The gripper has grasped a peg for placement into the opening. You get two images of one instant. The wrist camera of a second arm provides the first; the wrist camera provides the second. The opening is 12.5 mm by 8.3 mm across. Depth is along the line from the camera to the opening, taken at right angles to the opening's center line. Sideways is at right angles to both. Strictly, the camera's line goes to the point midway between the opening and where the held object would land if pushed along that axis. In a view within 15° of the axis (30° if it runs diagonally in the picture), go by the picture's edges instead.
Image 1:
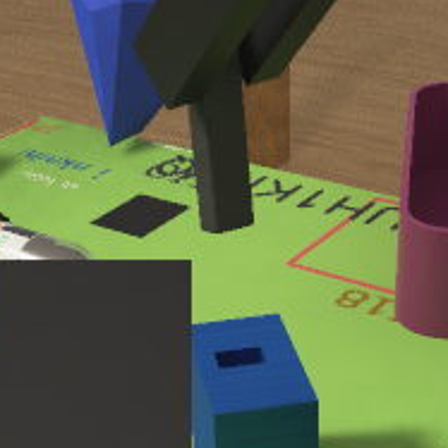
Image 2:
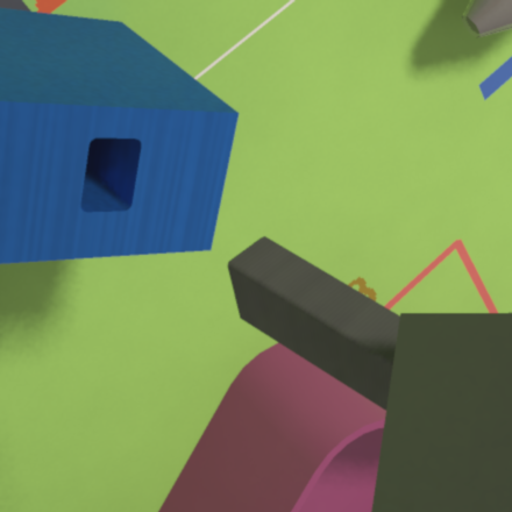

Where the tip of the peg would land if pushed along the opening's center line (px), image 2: x=132, y=167
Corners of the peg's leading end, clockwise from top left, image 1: x=203, y=231, x=237, y=222, x=252, y=225, x=217, y=234
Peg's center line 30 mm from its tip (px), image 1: x=215, y=101
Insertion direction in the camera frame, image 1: [0.05, 0.81, 0.58]
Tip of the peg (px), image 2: x=250, y=276
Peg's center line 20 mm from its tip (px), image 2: x=358, y=342

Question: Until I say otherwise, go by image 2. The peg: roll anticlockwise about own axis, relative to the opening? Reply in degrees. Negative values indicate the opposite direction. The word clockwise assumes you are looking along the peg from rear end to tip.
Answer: 26.4

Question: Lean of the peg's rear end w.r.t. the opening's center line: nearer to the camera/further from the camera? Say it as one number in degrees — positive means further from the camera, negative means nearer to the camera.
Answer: 9.6

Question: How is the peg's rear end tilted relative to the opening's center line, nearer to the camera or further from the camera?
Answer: Further
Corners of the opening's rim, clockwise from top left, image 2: x=90, y=137, x=142, y=138, x=131, y=210, x=79, y=212

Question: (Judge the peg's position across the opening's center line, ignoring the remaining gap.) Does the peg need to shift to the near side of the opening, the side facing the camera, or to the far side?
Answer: near
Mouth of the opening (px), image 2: x=111, y=175

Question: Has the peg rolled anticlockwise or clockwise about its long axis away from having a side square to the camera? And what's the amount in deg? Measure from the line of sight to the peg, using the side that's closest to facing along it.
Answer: Clockwise, 31.1 degrees
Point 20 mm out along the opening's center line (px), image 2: x=174, y=235
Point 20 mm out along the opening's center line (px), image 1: x=237, y=288
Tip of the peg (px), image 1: x=227, y=228
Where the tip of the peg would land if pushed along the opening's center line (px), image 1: x=232, y=351

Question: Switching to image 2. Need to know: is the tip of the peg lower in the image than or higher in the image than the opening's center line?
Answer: Higher

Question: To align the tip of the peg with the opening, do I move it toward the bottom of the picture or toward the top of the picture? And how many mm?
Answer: Down, 3 mm

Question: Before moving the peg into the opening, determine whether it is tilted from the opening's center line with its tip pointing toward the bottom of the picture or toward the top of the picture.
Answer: Down
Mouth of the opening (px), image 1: x=240, y=357

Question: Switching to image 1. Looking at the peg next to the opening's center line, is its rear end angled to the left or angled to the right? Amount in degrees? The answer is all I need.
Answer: Left, 3.3 degrees

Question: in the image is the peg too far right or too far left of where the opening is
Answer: too far left
